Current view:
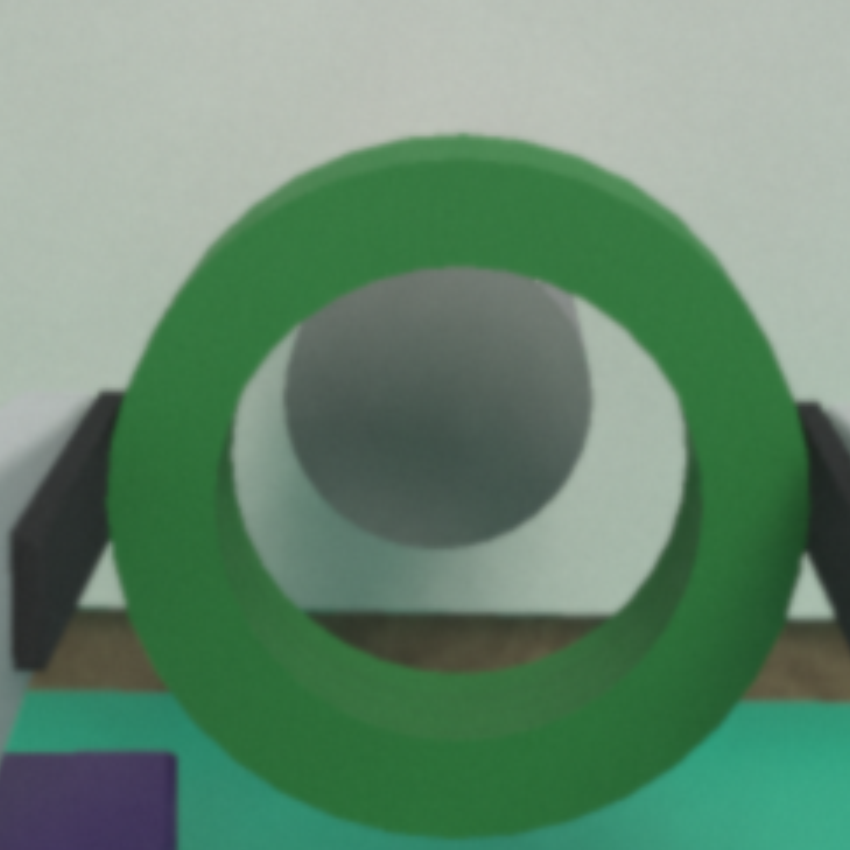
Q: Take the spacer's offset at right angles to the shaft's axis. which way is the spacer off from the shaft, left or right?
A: right
